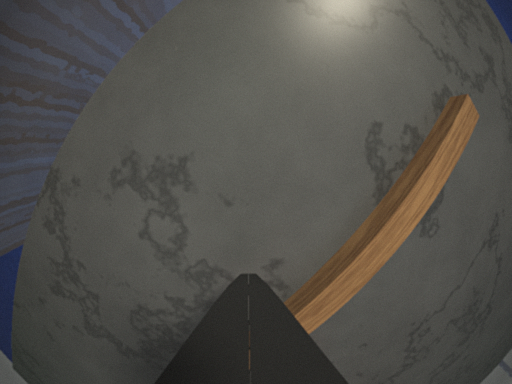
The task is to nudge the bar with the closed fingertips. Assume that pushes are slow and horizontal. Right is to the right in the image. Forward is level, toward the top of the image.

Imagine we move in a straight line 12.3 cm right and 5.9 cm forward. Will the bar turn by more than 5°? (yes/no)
yes

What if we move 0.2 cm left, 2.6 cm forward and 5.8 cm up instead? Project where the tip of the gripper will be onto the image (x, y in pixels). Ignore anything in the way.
(242, 303)
